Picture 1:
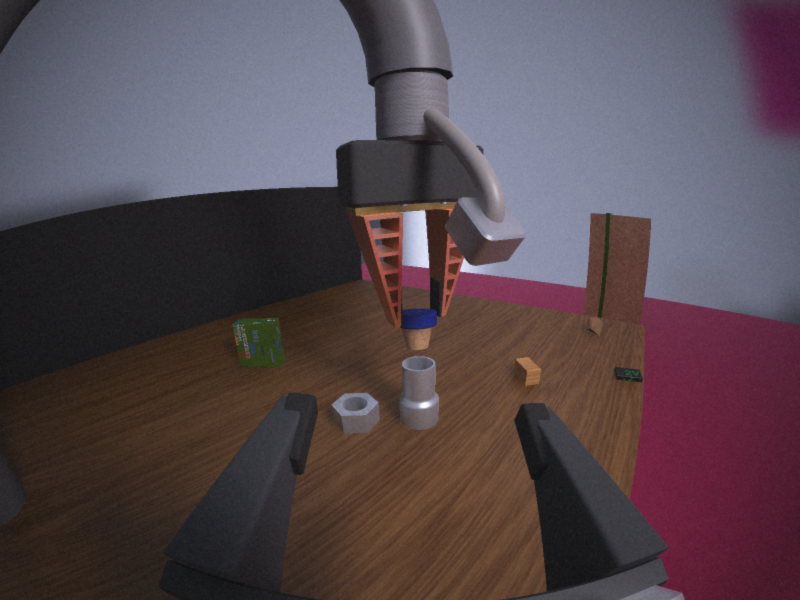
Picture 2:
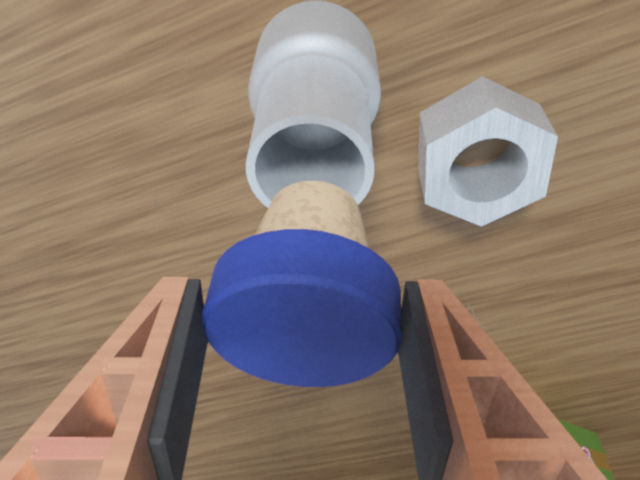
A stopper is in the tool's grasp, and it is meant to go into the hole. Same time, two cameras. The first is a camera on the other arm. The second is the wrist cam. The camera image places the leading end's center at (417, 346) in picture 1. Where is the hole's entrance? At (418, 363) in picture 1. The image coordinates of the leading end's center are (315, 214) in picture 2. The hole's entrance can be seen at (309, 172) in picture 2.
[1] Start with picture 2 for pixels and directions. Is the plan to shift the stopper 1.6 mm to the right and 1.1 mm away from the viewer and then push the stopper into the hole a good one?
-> No. That move goes the wrong way. Tilt the stopper's tail end 3 deg to the right and 7 deg toward the viewer, pivoting on its leading end. Shift the stopper 1.6 mm to the left and 1.1 mm away from the viewer. Then slide it straight in.
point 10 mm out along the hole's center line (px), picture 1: (418, 353)
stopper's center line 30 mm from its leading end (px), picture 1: (416, 312)
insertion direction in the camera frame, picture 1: [0.04, 0.96, 0.27]
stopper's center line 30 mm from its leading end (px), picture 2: (300, 338)
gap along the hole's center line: 16.9 mm
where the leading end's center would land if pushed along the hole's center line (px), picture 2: (317, 168)
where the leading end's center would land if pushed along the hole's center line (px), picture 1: (417, 364)
